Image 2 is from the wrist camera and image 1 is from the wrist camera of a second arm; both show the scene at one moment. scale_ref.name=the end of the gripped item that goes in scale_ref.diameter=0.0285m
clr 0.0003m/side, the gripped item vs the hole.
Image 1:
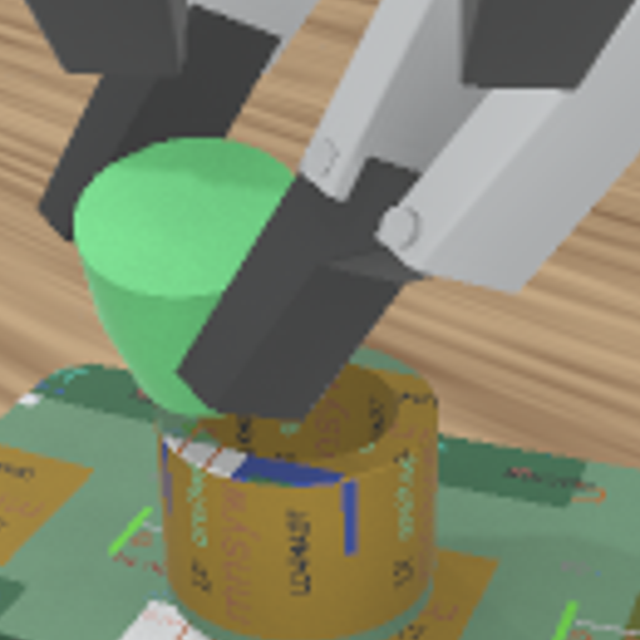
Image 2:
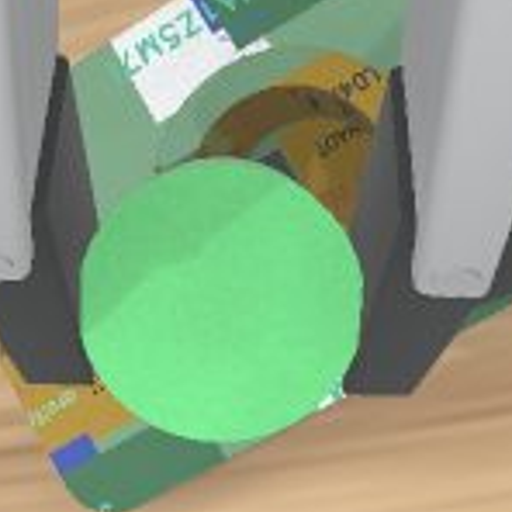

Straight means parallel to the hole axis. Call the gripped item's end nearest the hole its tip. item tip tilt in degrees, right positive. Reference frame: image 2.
-13

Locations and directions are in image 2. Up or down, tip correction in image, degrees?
Down 14°

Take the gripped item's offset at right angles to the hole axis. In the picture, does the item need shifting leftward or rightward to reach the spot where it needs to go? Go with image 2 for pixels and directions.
It needs shifting rightward.

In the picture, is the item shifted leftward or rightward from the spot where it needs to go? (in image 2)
It's shifted leftward.

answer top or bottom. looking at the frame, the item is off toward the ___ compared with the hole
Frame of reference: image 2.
bottom
